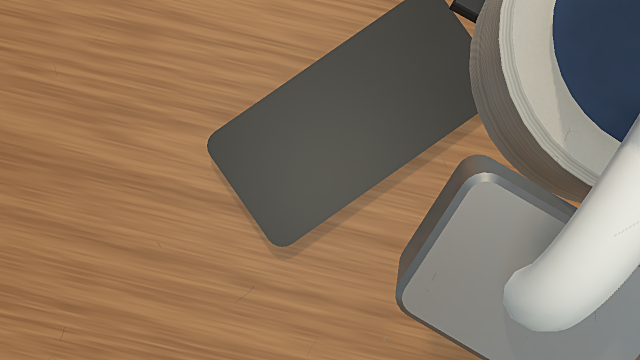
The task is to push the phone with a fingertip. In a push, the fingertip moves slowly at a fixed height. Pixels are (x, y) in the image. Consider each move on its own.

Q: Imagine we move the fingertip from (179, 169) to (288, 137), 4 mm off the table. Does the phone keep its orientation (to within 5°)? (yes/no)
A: yes

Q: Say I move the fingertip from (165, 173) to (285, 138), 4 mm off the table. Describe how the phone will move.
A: It slides along with almost no turn.
